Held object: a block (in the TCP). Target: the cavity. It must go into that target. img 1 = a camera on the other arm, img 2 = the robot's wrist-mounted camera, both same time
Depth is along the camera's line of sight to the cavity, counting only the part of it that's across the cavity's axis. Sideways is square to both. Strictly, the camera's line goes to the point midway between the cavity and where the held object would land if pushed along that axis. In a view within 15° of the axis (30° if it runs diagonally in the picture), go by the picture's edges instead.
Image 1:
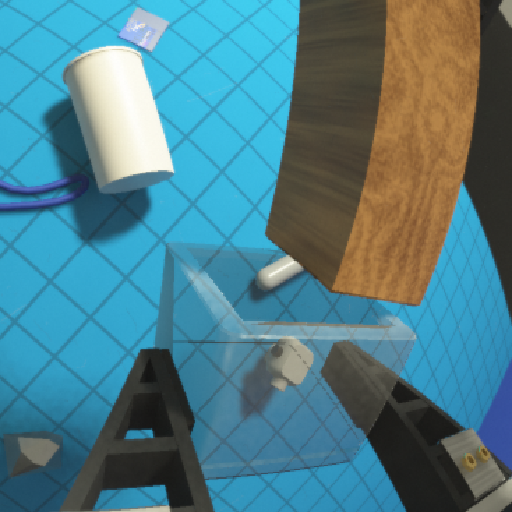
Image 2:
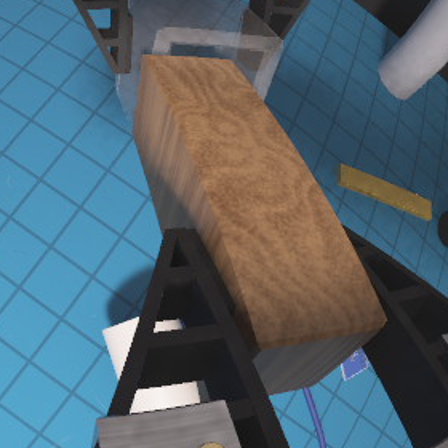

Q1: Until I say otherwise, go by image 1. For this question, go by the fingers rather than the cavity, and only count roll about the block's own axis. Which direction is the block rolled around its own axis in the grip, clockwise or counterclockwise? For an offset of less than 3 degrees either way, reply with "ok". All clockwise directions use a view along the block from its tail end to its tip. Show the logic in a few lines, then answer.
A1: Across its tip, its midline runs from (296, 262) to (378, 277)
Square in the fingers, that would run from (296, 262) to (378, 277)
So it's rolled about 0°
Answer: ok
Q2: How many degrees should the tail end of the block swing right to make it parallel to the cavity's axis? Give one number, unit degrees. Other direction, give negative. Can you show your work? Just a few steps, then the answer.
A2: Tip at (341, 270)
50 mm back along its center line: (388, 48)
If it were straight, that would be at (371, 44)
The difference has a component of 17.7 px right
At about 4.71 px/mm, that's 17.7 / 4.71 = 3.8 mm
Its tail end leans asin(3.8 / 50) = 4° that way, so its tip points left
Answer: -4
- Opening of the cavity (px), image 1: (286, 281)
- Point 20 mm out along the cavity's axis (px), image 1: (304, 189)
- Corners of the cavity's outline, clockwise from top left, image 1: (193, 249), (308, 259), (386, 322), (247, 316)
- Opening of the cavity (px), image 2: (210, 93)
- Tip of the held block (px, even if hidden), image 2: (179, 95)
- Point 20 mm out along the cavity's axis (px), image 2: (234, 131)
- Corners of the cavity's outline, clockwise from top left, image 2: (173, 46), (266, 53), (238, 132), (154, 132)
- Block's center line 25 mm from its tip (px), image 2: (204, 144)
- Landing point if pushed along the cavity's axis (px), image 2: (175, 87)
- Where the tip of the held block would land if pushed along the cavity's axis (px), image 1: (336, 288)
